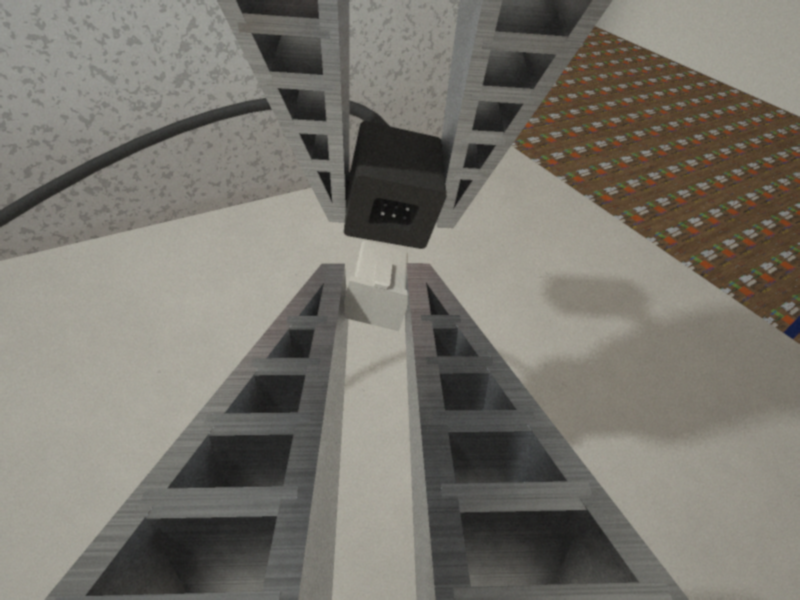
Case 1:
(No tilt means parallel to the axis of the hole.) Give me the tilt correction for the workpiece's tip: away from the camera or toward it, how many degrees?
Toward the camera, 18°
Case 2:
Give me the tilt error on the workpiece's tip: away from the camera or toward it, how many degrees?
Away from the camera, 18°
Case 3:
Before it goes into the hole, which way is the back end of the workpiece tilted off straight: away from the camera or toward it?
The back end is tilted 18° toward the camera.
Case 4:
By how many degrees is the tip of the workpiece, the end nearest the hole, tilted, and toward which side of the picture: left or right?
3° to the right
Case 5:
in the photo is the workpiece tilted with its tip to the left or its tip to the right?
right
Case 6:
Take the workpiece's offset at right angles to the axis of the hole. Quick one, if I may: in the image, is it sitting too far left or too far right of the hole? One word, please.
left
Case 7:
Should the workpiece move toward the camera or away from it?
away
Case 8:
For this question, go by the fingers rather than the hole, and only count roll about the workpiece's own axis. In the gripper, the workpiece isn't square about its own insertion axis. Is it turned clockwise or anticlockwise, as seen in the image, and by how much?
clockwise, 15°
